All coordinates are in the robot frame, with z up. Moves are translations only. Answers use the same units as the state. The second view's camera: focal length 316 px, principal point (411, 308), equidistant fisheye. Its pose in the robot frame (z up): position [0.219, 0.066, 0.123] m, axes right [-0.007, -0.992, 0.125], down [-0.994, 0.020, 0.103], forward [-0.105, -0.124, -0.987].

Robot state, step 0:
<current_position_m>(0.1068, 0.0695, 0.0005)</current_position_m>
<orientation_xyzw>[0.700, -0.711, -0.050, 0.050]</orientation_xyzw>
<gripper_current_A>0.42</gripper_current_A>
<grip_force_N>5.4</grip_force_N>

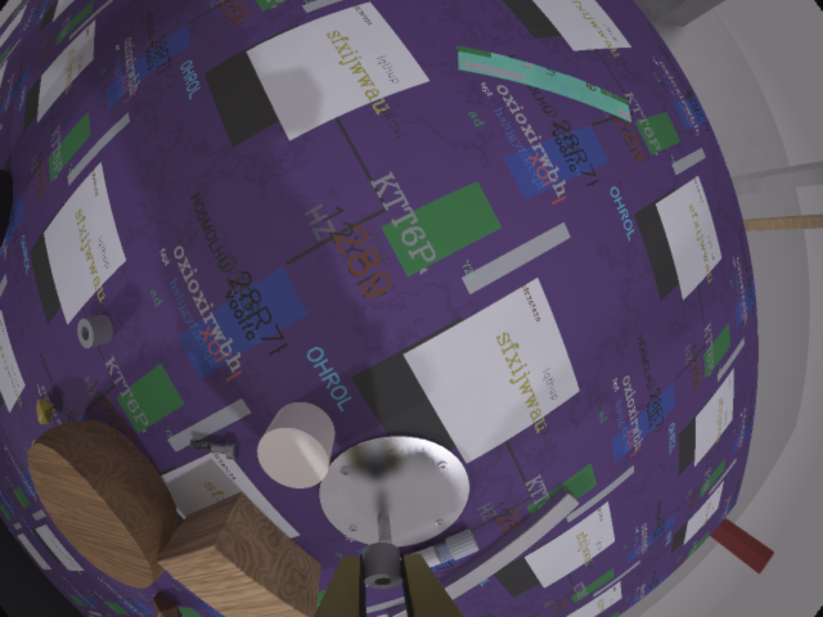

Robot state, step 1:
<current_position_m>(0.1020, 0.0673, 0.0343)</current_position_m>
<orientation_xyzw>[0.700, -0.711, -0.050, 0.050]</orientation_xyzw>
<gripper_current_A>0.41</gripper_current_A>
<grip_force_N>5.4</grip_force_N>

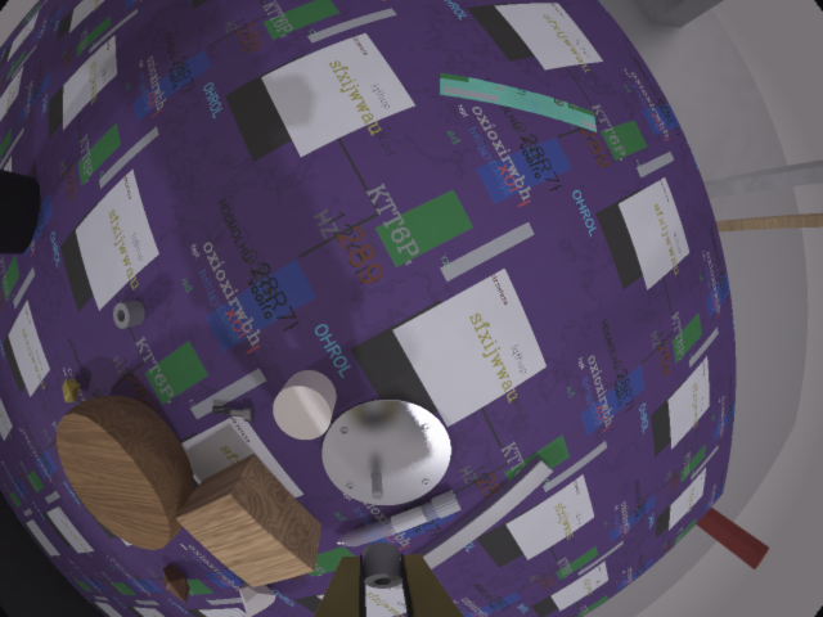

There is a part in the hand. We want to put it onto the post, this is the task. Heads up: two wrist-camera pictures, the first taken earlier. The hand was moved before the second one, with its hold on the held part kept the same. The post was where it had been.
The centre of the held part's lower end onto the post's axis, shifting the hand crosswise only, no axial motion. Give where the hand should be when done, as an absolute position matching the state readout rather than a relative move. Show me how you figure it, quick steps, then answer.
Now at (0.1020, 0.0673, 0.0343)
Move by (-0.0035, 0.0000, 0.0000)
x: 0.1020 - 0.0035 = 0.0985
y: 0.0673 + 0.0000 = 0.0673
z: 0.0343 + 0.0000 = 0.0343
Answer: (0.0985, 0.0673, 0.0343)

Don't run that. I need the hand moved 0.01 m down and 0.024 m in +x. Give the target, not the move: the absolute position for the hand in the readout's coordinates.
(0.1260, 0.0673, 0.0243)
